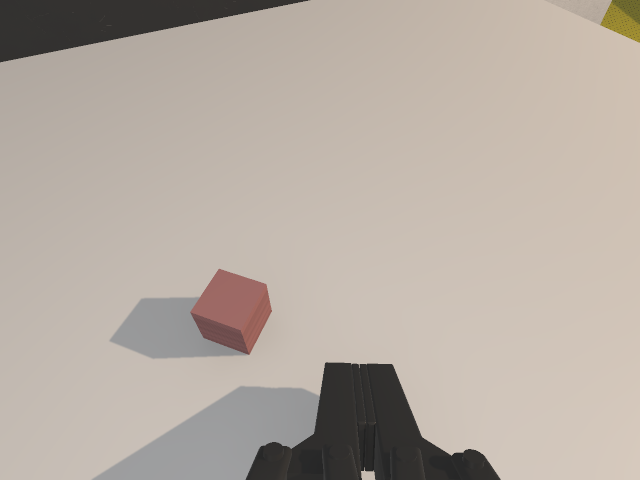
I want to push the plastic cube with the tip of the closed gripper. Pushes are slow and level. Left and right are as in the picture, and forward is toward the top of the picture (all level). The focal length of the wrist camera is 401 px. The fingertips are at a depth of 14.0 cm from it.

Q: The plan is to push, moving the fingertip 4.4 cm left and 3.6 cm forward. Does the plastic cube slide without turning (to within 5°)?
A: No.
